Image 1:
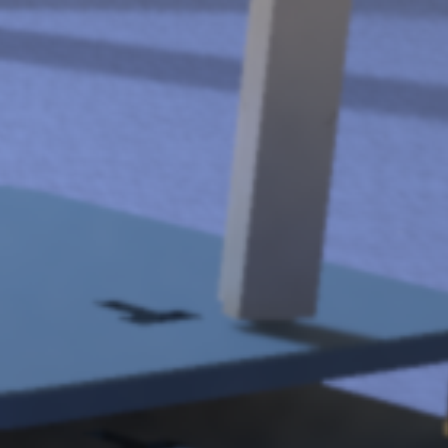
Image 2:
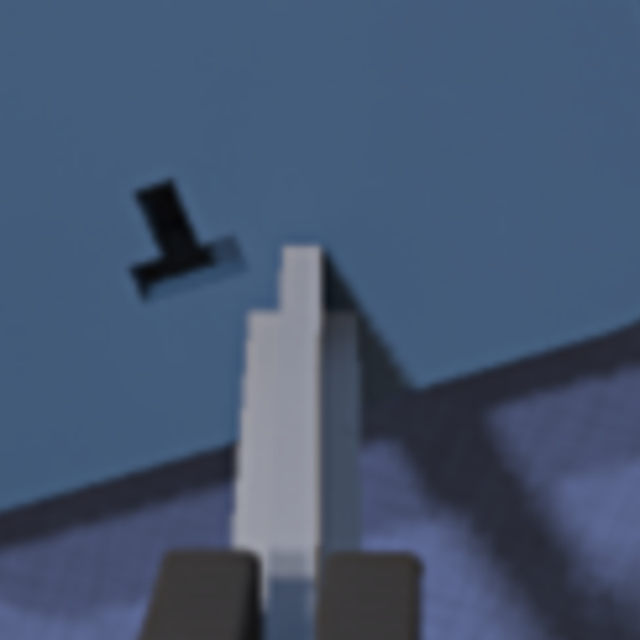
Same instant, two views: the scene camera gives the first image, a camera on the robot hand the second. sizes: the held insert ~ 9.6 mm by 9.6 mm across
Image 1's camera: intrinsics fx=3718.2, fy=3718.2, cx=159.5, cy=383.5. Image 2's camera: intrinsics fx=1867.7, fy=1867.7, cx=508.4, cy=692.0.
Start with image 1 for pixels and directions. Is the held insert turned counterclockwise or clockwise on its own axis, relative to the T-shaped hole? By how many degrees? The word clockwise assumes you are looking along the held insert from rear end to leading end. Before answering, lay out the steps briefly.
Across its leading end, its midline runs from [214, 309] to [291, 308]
Matched to the T-shaped hole, that would run from [223, 312] to [282, 305]
So it's rolled about 18° clockwise
Answer: Clockwise, 18 degrees
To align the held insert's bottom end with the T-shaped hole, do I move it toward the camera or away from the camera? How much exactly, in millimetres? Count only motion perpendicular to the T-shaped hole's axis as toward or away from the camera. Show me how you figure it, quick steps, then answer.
Image 1: leading end at [253, 309], T-shaped hole at [139, 311]
Image 2: leading end at [303, 295], T-shaped hole at [175, 237]
Let g be the gap along the axis, d the offset away from image 1's camera, and s the offset to the right in image 1
s ≈ 12.0 mm
In image 1 it looks 1.4 mm out along the axis: 0.98 g + 0.19 d = 1.4
In image 2 it looks 2.6 mm out along the axis: 0.42 g - 0.86 d + 0.29 s = 2.6
Solving: g = 1.1 mm, d = 1.6 mm
Answer: Toward, 1.6 mm
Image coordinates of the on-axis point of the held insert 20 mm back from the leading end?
[274, 122]
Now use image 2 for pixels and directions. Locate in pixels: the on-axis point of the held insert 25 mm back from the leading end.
[299, 438]
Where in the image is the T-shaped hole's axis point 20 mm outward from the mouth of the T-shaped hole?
[156, 343]
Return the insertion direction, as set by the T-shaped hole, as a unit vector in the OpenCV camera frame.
[-0.07, -0.61, 0.79]
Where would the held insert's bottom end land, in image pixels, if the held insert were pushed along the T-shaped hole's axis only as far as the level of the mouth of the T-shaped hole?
[303, 289]
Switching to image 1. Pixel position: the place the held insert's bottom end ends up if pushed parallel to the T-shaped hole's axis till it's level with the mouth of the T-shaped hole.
[252, 319]
